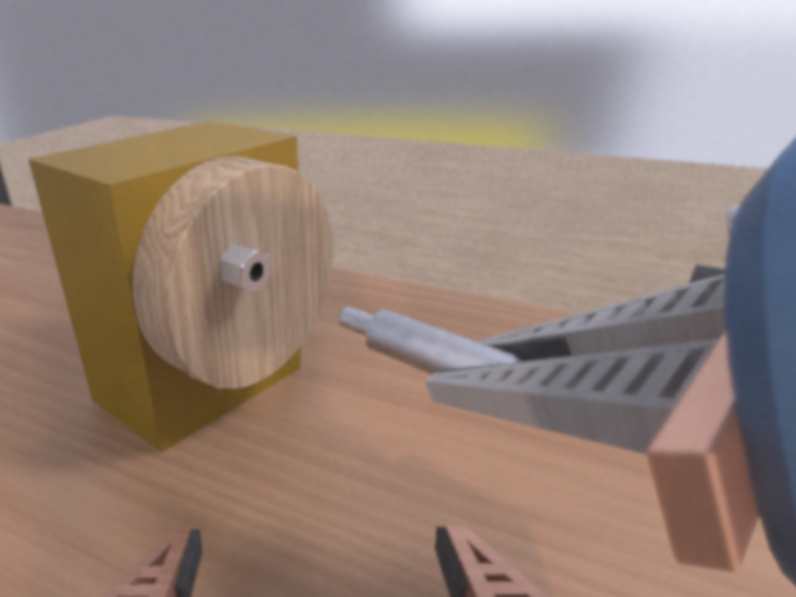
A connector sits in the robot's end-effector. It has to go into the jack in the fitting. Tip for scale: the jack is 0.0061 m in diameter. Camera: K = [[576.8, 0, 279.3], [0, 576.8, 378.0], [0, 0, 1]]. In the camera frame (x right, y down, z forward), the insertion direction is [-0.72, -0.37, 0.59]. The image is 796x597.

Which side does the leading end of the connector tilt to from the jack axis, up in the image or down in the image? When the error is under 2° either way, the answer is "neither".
neither
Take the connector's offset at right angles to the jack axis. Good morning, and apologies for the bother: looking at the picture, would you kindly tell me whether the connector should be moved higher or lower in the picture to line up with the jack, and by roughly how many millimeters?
Higher, by 2.8 mm
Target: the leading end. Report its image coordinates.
(343, 316)
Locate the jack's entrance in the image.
(256, 271)
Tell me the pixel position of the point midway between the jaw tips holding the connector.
(454, 370)
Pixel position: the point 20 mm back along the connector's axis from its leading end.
(409, 341)
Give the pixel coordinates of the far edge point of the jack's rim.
(263, 274)
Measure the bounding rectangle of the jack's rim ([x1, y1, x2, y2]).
[248, 261, 263, 281]
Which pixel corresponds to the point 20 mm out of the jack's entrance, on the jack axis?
(307, 290)
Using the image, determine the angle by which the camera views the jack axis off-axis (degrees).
47.7
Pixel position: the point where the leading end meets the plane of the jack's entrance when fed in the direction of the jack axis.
(252, 280)
